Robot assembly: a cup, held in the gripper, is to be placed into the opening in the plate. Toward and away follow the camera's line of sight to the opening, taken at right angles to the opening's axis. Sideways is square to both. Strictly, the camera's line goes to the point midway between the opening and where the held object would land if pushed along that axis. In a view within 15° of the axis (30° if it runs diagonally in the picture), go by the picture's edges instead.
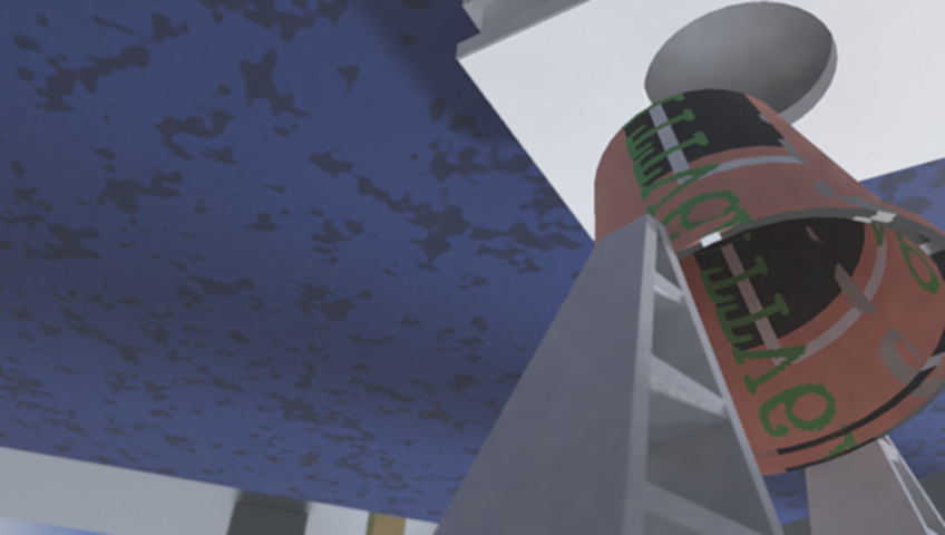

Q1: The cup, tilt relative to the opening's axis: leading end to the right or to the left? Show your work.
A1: Leading end at x=691, y=180
30 mm back along its center line: x=751, y=310
If it were straight, that would be at x=715, y=351
The difference has a component of 43.4 px to the right
At about 8.3 px/mm, that's 43.4 / 8.3 = 5.2 mm
Its rear end leans asin(5.2 / 30) = 10° that way, so its leading end points to the left
Answer: Left
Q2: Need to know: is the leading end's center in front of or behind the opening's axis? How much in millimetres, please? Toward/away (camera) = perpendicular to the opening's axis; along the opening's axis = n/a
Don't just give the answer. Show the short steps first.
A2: Leading end at x=691, y=180, opening at x=737, y=81
Gap along the axis ≈ 26.1 mm
Pushed straight in, it lands at x=676, y=68
Its miss has a component of 26.6 px toward the viewer
Scale that way ≈ 4.3 px/mm
Offset = 26.6 / 4.3 = 6.2 mm
Answer: 6.2 mm in front
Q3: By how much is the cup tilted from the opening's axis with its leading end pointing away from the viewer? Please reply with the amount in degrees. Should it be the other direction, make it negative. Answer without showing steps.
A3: 14
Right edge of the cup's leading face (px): x=792, y=150
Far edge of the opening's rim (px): x=745, y=143
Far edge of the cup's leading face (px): x=710, y=251
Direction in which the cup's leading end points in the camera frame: [-0.01, -0.63, 0.78]
